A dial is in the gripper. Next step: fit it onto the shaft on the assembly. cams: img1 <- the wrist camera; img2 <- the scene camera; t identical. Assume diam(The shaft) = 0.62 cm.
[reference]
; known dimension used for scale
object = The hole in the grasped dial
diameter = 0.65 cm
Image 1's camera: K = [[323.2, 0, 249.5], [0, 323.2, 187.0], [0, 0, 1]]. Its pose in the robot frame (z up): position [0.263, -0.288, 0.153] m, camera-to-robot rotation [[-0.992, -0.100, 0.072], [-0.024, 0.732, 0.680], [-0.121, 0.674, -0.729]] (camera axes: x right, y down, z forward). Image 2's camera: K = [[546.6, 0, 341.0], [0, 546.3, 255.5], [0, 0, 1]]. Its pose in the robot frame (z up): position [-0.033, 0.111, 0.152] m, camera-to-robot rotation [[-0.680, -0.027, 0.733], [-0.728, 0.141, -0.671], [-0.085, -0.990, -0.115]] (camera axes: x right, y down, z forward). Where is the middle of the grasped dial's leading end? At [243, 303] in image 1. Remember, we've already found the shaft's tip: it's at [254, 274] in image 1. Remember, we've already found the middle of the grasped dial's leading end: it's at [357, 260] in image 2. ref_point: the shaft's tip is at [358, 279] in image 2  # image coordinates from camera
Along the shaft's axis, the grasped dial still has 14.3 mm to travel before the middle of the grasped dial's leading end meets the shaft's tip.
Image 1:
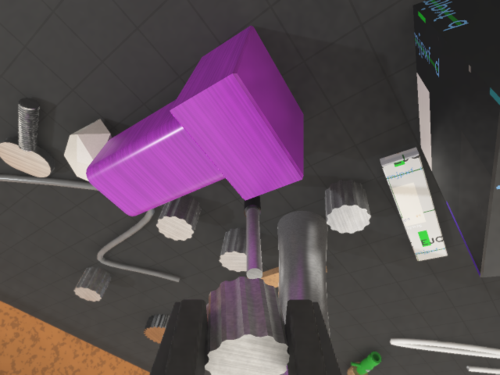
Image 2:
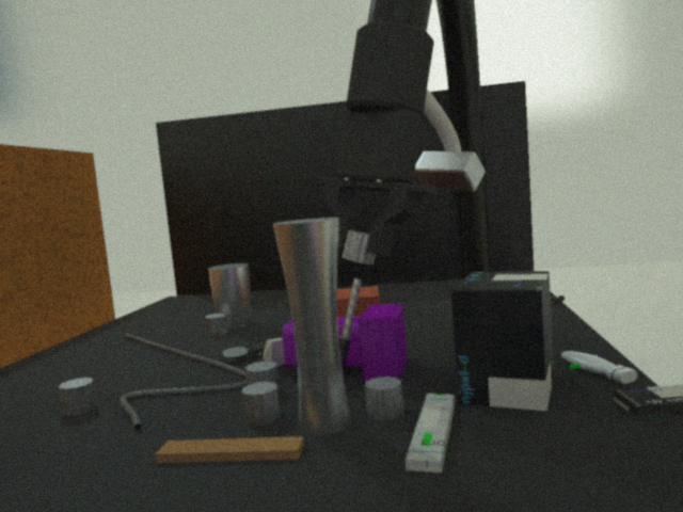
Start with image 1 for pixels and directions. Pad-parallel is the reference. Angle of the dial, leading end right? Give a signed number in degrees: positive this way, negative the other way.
-5

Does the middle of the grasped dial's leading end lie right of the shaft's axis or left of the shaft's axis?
Left

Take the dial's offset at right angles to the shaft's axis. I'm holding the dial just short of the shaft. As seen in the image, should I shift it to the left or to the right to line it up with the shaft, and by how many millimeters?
To the right, 4.3 mm

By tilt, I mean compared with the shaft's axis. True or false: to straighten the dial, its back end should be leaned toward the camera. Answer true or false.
true

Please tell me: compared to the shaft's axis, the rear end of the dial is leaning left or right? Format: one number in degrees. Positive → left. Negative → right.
-5

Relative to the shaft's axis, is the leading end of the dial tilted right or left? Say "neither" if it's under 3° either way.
Left
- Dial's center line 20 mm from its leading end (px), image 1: [248, 358]
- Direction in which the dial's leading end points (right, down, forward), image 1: [-0.09, -0.49, 0.87]
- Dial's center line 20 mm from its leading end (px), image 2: [363, 235]
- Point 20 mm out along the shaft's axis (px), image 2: [363, 254]
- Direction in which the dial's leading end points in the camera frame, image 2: [-0.23, 0.97, 0.10]
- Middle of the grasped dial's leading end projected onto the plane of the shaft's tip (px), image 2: [353, 278]
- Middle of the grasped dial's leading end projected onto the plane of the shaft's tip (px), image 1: [243, 275]

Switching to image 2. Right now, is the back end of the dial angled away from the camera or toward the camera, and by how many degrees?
Toward the camera, 6 degrees
